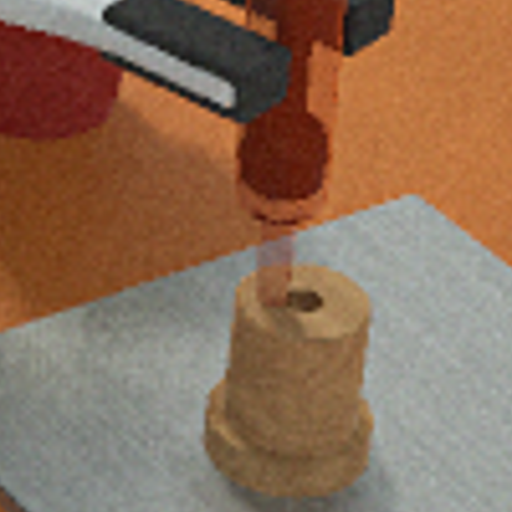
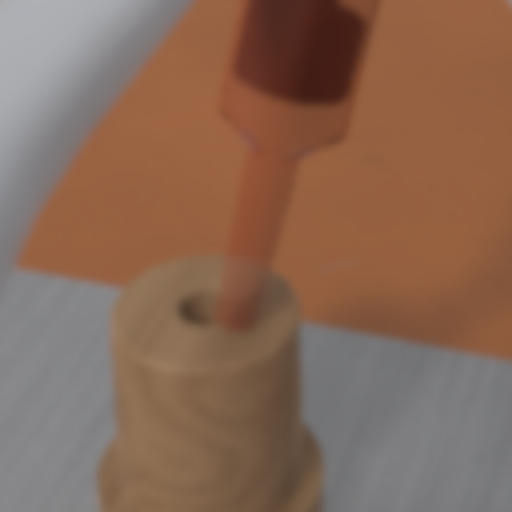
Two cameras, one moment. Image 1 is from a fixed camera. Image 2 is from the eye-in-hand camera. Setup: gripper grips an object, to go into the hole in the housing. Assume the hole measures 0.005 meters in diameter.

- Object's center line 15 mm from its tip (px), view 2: (271, 163)
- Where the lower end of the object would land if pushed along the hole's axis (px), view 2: (234, 326)
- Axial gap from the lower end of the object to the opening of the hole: 1 mm
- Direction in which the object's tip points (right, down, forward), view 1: [0.05, 0.72, 0.69]
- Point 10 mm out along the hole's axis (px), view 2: (201, 210)
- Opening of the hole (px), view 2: (205, 308)
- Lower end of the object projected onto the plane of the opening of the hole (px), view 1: (273, 300)
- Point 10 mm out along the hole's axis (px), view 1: (311, 233)
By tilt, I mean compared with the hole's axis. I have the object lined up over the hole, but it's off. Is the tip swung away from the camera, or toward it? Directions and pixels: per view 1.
Away from the camera.
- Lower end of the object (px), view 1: (273, 296)
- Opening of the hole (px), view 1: (303, 299)
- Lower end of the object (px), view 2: (234, 320)
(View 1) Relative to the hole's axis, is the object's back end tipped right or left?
Left
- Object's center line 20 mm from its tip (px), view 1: (281, 187)
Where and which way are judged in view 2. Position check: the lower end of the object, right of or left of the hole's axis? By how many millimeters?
3 mm right
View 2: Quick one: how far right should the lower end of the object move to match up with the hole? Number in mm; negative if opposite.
-3
